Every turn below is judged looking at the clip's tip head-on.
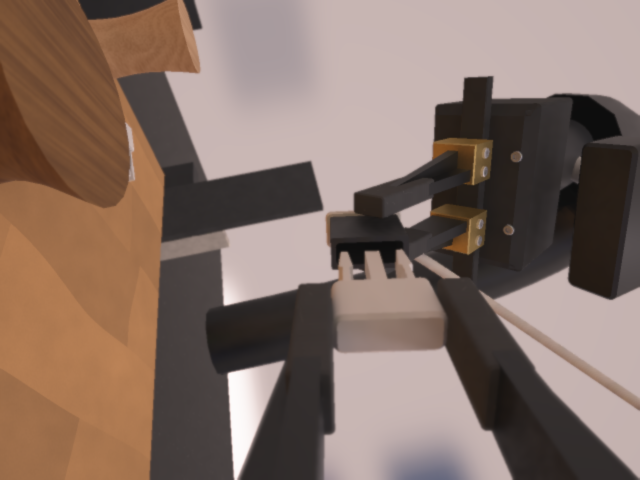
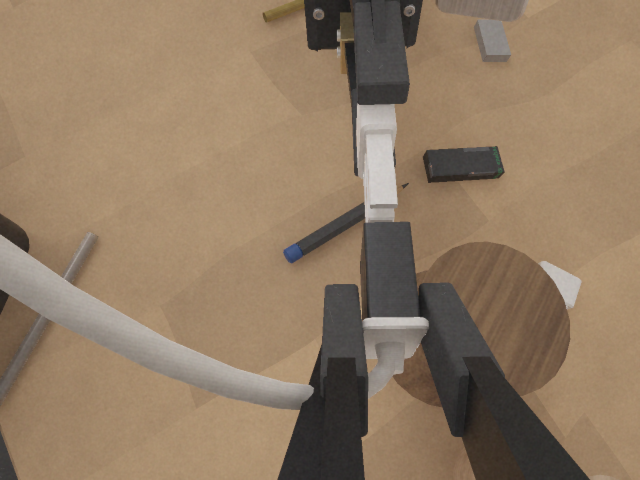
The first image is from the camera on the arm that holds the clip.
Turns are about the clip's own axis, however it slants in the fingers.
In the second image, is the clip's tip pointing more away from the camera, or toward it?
Toward
